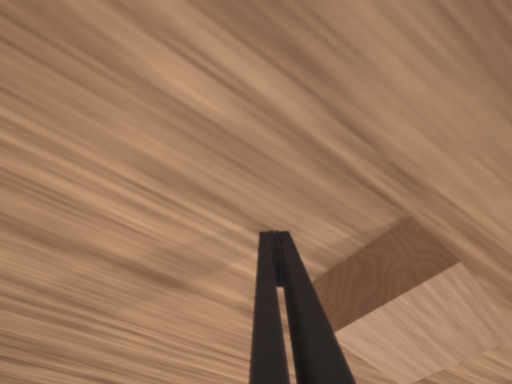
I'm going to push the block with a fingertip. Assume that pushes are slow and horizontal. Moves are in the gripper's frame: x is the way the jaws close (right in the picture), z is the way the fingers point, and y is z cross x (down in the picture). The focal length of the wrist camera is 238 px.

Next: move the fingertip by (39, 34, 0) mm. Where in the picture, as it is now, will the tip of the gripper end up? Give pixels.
(346, 291)

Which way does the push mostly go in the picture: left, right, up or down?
right

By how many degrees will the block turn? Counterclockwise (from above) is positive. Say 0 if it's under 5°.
16
